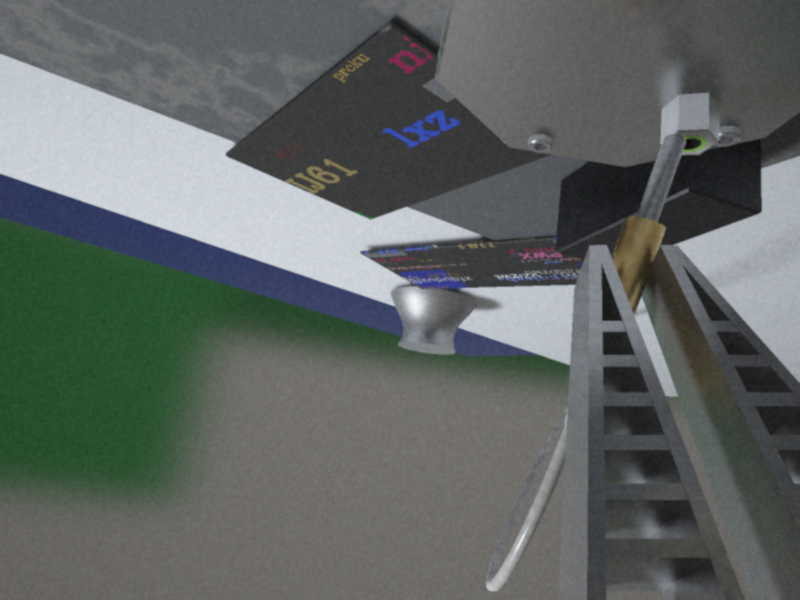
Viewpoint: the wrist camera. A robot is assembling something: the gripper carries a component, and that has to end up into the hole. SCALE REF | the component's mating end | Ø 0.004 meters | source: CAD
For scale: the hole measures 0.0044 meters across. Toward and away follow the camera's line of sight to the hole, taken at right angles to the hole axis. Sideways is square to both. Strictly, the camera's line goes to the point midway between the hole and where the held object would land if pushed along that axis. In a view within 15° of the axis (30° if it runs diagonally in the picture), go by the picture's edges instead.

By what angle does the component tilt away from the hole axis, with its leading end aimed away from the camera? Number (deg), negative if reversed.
-6

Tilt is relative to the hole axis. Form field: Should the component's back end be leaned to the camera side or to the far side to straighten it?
The back end should be leaned 6° to the camera side.

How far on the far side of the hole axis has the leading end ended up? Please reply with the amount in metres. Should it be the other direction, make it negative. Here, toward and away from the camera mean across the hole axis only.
-0.0054

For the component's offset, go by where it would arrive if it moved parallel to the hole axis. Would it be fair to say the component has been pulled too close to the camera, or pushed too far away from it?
pulled

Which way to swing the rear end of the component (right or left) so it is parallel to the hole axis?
Right

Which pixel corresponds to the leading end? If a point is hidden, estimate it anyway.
(676, 137)

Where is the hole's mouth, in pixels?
(689, 143)

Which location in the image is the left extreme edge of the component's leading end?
(668, 136)

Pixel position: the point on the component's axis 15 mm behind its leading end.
(650, 209)

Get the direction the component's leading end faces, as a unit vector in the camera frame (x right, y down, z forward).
[0.34, -0.94, 0.02]

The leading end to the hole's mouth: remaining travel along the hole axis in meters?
0.0014 m

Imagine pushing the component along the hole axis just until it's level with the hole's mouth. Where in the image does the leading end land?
(676, 130)

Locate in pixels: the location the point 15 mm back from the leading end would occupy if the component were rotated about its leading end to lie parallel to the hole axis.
(673, 208)
